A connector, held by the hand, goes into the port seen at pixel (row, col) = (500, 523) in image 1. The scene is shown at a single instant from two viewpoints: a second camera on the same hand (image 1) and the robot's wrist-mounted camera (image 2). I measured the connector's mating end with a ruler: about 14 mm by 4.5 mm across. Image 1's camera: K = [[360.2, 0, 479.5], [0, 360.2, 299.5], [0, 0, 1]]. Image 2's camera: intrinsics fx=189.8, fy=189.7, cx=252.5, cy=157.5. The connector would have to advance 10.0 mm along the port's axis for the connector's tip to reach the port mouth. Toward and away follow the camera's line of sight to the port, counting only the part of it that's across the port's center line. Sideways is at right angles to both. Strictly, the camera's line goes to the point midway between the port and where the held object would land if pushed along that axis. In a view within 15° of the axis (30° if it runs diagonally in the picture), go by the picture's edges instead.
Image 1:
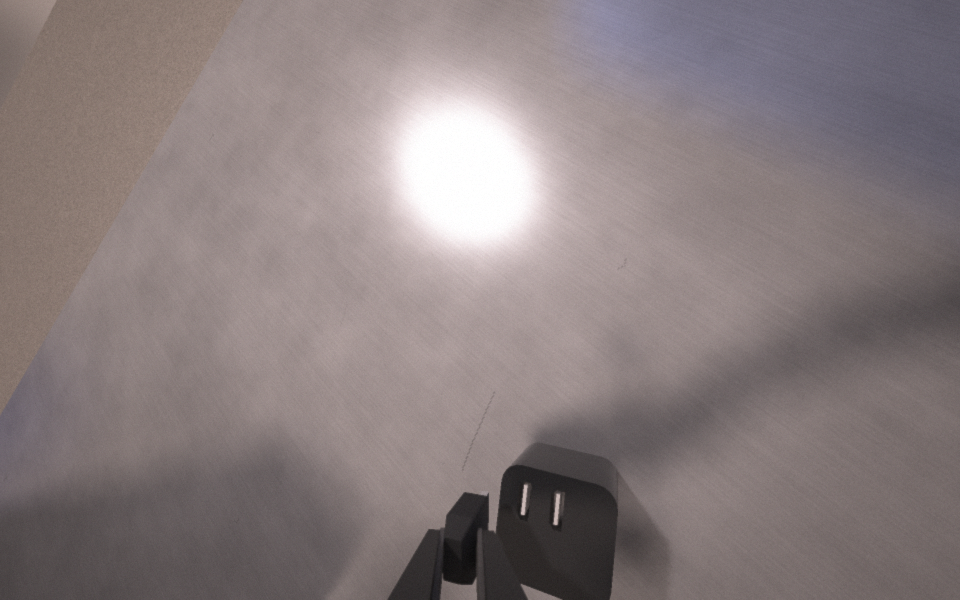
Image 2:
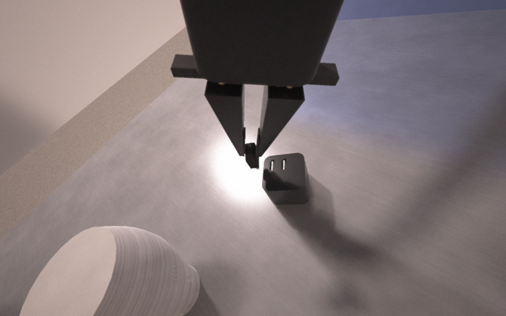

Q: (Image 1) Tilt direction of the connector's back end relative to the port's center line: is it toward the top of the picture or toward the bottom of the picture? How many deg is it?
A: 5 degrees down
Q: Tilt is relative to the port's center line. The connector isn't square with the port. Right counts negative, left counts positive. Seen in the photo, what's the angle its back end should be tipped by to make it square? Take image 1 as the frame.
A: 2°
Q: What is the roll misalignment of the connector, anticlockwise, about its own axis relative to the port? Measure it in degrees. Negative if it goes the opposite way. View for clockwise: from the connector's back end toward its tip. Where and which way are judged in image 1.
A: 5
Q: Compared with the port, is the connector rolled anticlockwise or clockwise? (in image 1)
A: anticlockwise
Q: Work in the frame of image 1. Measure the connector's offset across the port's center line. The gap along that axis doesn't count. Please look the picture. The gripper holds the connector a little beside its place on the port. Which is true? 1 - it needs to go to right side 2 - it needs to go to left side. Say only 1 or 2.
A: 1
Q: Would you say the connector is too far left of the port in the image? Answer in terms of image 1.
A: Yes
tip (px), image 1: (483, 509)
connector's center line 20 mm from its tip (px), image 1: (464, 540)
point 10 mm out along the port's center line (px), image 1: (517, 511)
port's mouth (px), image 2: (271, 165)
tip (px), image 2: (257, 164)
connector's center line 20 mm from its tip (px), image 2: (251, 154)
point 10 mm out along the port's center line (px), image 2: (269, 160)
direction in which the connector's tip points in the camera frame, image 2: [0.30, 0.49, 0.82]
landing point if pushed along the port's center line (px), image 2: (260, 168)
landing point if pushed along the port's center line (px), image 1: (491, 499)
